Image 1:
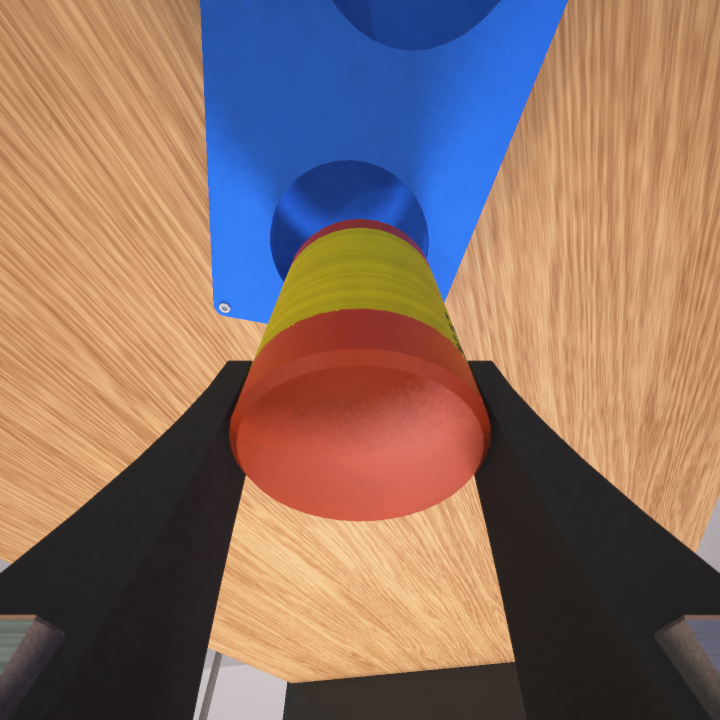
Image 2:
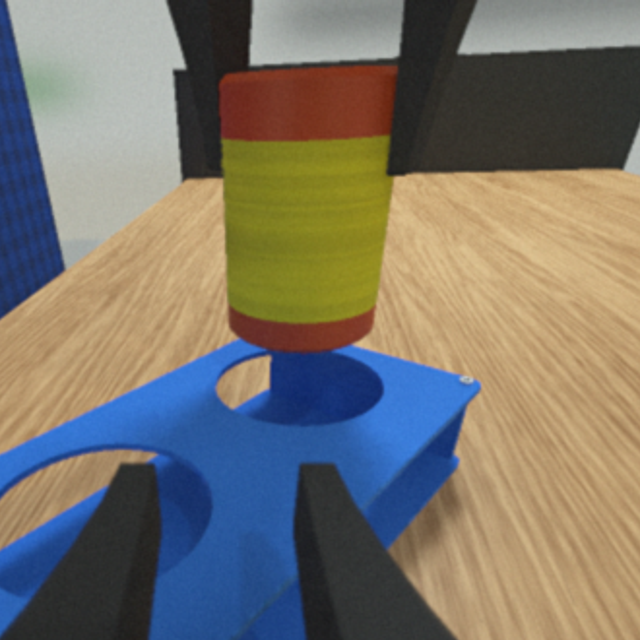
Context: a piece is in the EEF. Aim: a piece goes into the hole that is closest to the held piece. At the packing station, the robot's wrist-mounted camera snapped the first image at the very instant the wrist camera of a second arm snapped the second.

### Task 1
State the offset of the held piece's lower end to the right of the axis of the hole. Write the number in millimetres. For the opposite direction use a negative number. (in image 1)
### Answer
4.7
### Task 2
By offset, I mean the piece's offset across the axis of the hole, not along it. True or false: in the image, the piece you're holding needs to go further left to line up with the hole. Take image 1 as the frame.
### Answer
True
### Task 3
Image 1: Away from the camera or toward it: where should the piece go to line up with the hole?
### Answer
Toward it
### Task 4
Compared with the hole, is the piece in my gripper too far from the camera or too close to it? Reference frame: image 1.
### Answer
It's too far from the camera.
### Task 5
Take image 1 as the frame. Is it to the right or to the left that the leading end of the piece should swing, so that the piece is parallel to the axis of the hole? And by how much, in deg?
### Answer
0°
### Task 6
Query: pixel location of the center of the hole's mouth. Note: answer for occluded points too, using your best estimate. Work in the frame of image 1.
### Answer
[349, 249]
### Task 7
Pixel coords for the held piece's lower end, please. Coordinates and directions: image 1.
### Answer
[360, 291]
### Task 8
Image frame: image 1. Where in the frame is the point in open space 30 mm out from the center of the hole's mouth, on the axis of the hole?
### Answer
[347, 281]
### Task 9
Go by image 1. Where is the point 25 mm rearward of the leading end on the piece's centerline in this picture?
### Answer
[360, 325]
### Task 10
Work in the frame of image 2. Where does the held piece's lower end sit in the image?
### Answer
[299, 325]
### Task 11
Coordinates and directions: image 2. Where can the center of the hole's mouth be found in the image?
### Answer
[298, 381]
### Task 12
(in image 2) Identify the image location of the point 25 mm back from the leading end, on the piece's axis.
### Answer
[302, 257]
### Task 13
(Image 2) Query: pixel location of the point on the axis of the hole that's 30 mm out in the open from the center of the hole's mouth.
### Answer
[302, 305]
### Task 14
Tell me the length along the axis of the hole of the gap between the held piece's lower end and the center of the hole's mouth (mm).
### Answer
18.7
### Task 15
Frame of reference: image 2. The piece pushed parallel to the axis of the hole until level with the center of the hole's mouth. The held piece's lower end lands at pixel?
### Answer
[297, 370]
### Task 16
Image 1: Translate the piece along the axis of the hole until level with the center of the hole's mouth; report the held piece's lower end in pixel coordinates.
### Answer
[360, 271]
